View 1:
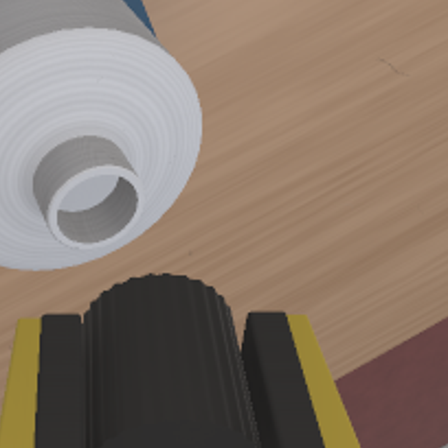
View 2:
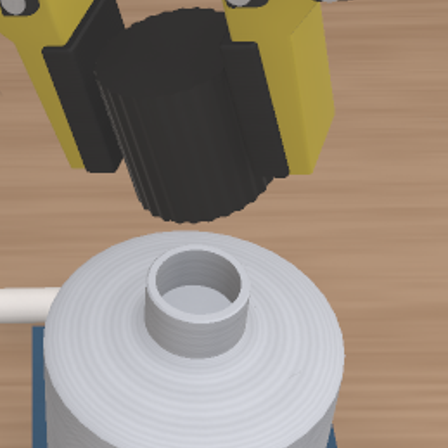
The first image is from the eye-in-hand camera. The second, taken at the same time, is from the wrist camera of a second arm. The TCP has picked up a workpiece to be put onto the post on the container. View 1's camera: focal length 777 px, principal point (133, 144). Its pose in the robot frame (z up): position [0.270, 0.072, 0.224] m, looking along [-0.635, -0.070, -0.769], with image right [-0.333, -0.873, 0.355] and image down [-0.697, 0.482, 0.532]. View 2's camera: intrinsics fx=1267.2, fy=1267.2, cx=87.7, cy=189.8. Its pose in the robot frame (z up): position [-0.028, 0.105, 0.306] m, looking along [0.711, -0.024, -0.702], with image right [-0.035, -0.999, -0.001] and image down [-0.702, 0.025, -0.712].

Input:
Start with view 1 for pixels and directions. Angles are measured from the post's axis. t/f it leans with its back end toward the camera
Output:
true
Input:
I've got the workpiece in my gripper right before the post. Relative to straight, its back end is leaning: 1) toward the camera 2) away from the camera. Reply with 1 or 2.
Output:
1
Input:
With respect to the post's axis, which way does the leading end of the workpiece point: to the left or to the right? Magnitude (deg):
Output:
right, 16°
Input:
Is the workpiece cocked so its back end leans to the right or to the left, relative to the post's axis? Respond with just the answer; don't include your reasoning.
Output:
left
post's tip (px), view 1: (97, 209)
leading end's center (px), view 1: (156, 328)
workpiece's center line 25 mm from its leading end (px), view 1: (169, 446)
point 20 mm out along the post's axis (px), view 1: (130, 269)
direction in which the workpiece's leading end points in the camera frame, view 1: [-0.06, -0.57, 0.82]
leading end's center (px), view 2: (205, 175)
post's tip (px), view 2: (198, 281)
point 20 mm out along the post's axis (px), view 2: (204, 217)
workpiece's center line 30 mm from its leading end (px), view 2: (168, 51)
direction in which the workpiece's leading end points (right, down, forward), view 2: [0.29, 0.75, 0.60]
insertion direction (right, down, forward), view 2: [0.00, 0.71, 0.70]
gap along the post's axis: 34.3 mm
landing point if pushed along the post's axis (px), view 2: (195, 288)
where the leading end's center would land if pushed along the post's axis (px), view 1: (98, 217)
